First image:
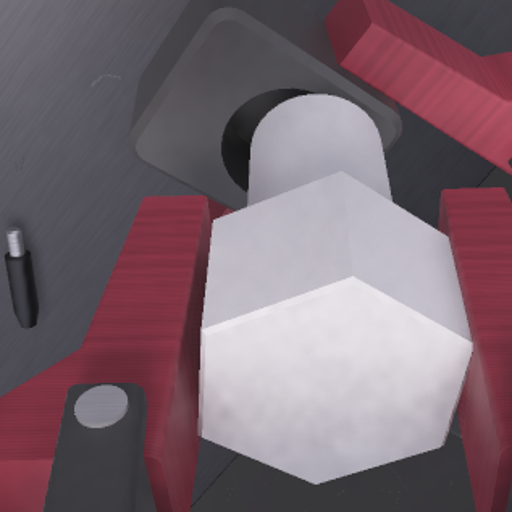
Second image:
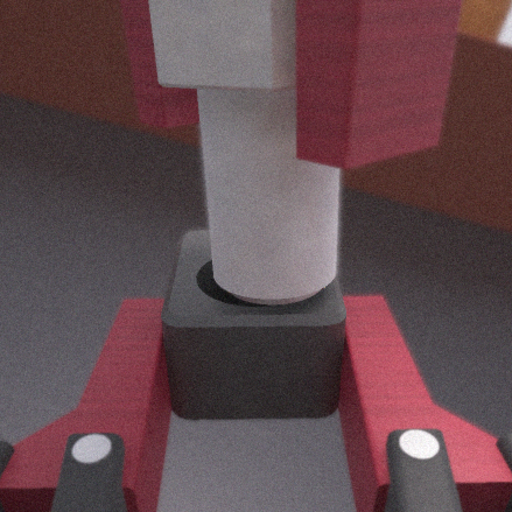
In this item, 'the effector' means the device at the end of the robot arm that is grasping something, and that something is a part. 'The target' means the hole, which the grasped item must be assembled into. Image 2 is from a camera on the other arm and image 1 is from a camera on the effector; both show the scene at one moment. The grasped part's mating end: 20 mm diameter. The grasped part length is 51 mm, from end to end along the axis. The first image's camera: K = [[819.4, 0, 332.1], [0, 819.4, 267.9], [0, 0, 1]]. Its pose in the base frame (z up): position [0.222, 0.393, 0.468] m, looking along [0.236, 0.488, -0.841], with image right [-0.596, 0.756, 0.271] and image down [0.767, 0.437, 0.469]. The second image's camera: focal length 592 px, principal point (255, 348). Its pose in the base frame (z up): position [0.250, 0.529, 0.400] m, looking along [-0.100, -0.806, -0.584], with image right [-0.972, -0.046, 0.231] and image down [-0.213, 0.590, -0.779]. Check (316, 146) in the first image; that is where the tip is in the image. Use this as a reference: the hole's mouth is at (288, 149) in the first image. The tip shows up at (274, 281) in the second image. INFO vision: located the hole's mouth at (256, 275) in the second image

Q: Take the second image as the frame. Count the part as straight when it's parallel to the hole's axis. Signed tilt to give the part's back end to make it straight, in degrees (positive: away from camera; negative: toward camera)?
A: -2°
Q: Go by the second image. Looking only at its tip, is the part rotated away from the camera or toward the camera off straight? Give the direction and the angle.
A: Toward the camera, 2°
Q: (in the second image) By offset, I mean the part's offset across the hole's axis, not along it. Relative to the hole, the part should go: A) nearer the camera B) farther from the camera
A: B
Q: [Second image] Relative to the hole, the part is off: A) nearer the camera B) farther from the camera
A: A
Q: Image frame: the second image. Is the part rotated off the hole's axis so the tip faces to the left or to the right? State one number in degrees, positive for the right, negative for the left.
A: +2
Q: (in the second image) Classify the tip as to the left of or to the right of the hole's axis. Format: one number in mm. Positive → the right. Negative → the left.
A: +3.0
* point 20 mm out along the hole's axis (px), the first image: (296, 225)
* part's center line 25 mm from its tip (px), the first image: (322, 246)
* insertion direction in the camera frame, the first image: [-0.10, -0.63, 0.77]
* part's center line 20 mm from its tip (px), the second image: (271, 158)
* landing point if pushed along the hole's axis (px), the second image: (274, 284)
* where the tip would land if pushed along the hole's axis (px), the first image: (315, 145)
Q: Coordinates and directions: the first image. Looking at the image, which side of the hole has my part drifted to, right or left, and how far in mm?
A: Right, 4.3 mm
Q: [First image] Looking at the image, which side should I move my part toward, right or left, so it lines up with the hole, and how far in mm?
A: Left, 4.3 mm
